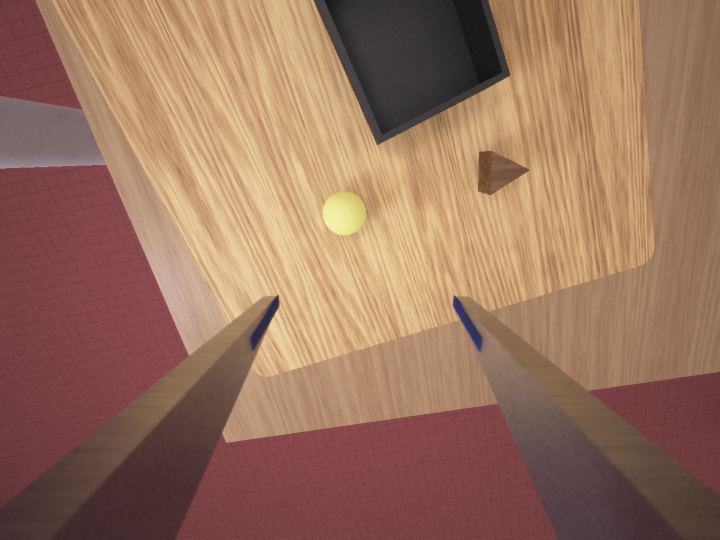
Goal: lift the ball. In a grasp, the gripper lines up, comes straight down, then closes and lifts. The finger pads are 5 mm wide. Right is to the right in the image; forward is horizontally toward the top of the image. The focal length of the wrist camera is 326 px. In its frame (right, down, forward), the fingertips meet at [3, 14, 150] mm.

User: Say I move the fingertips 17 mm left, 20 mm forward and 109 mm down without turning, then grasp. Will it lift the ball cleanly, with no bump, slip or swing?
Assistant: No

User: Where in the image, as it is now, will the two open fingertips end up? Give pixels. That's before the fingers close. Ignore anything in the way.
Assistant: [290, 215] and [395, 215]

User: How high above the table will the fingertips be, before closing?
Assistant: 39 mm
